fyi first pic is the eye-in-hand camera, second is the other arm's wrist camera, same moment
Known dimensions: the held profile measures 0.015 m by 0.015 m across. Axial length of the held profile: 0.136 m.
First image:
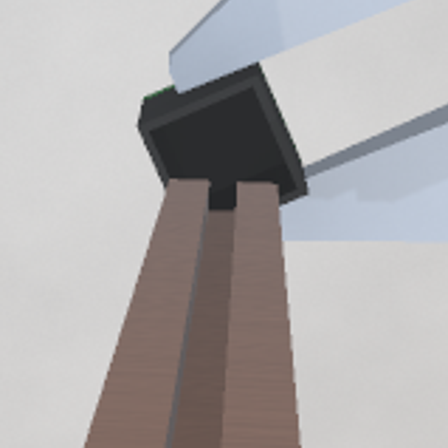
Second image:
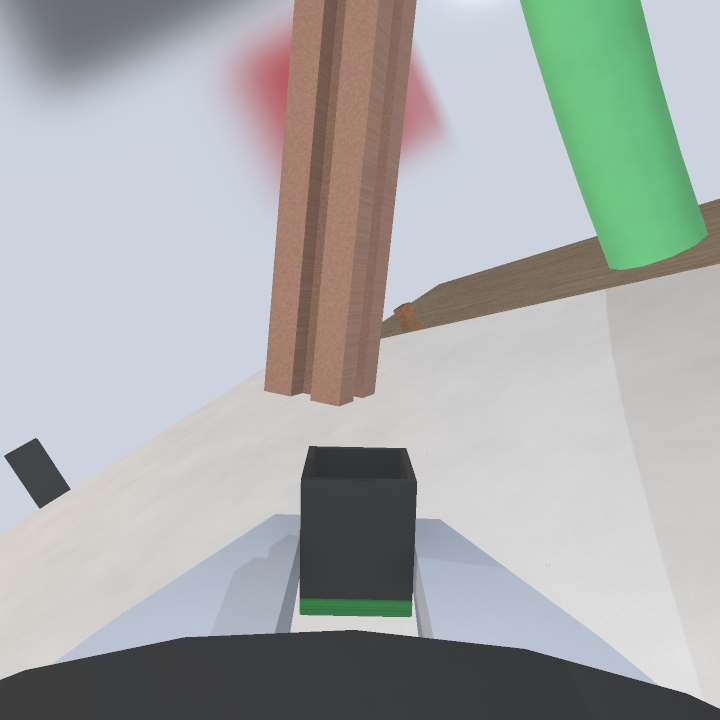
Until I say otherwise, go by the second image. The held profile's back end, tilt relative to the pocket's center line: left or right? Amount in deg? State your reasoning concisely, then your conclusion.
Tip at (321, 392)
50 mm back along its center line: (347, 107)
If it were straight, that would be at (325, 106)
The difference has a component of 22.2 px right
At about 5.84 px/mm, that's 22.2 / 5.84 = 3.8 mm
Its back end leans asin(3.8 / 50) = 4° that way, so its tip points left
So: Right, 4 degrees

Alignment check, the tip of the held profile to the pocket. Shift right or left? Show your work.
Tip at (321, 392), pocket at (358, 462)
Gap along the axis ≈ 12.1 mm
Pushed straight in, it lands at (320, 455)
Its miss has a component of 38.3 px left
Scale that way ≈ 5.44 px/mm
Offset = 38.3 / 5.44 = 7.0 mm
So: Right

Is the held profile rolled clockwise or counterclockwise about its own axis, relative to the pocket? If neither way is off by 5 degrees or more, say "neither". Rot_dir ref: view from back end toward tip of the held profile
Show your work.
Across its tip, its midline runs from (286, 385) to (357, 399)
Matched to the pocket, that would run from (280, 388) to (361, 396)
So it's rolled about 26° clockwise
So: Clockwise

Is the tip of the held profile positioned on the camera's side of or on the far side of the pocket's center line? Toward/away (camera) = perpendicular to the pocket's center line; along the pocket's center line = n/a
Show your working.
The second image: tip at (321, 392), pocket at (358, 462)
The first image: tip at (221, 234), pocket at (223, 160)
Let g be the gap along the axis, d the offset away from the second image's camera, and s the offset to the right in the second image
s ≈ -7.0 mm
In the second image it looks 12.5 mm out along the axis: 0.95 g + 0.31 d + 0.01 s = 12.5
In the first image it looks -0.6 mm across the axis (right is positive): -0.92 d - 0.39 s = -0.6
Solving: g = 12.1 mm, d = 3.6 mm
So: Far side
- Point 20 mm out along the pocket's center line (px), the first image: (224, 192)
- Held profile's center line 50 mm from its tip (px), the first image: (212, 322)
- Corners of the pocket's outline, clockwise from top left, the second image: (315, 448), (400, 450), (408, 479), (309, 477)
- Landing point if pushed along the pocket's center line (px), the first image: (220, 213)

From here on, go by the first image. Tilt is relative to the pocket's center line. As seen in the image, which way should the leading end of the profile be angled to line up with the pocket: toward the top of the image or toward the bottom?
top

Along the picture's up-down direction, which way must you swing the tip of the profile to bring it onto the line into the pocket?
Upward
